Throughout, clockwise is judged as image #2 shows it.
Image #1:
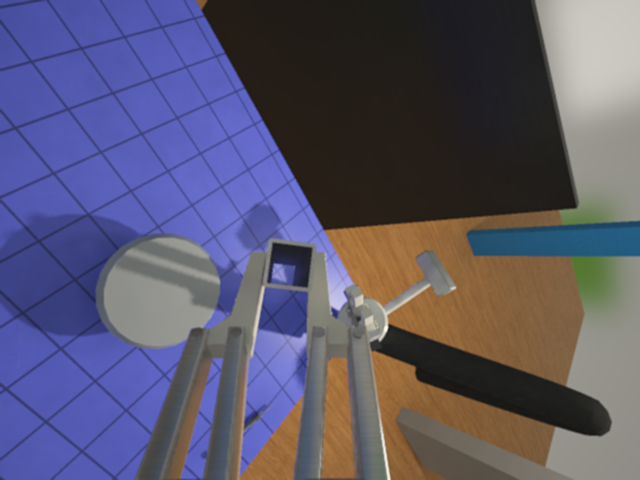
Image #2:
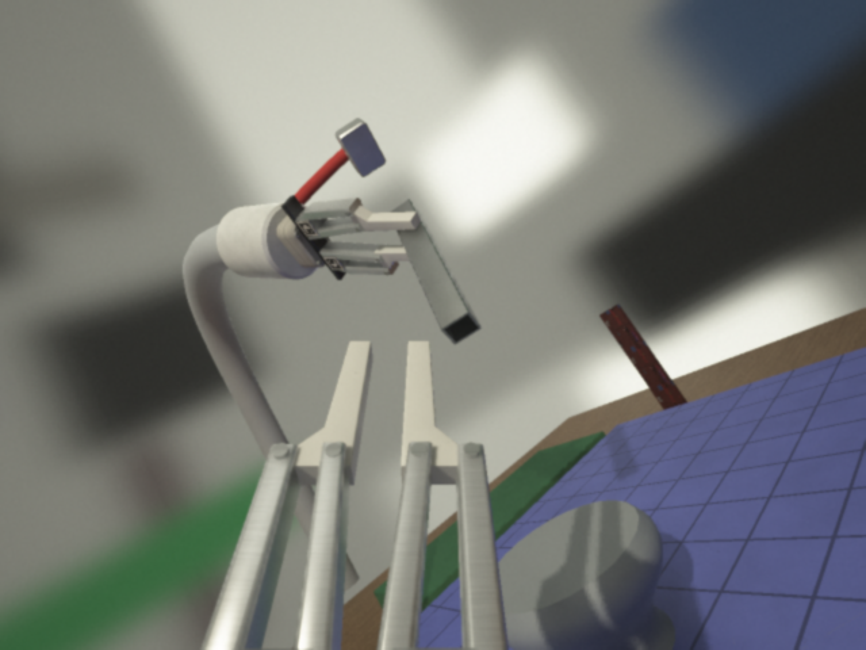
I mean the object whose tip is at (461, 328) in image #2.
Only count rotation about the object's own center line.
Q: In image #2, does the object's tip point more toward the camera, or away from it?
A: Toward
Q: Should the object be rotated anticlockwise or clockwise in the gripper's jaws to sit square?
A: Clockwise
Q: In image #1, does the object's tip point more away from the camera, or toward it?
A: Away
